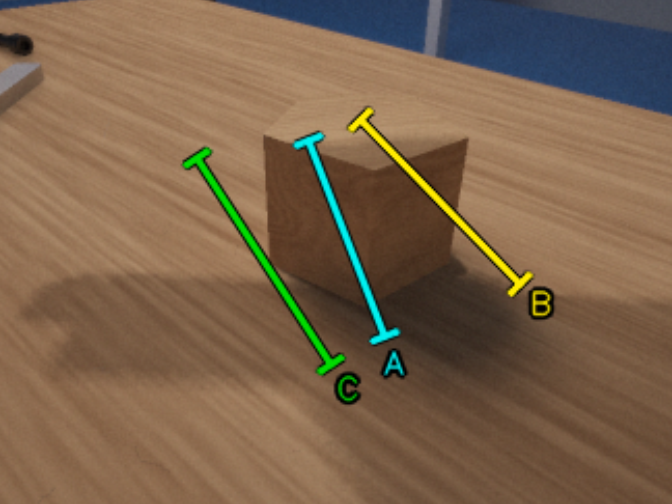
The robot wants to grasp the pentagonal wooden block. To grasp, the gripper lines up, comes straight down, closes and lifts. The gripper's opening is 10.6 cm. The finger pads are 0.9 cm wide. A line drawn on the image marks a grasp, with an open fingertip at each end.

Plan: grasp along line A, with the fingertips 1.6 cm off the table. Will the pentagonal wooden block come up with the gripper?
Yes.
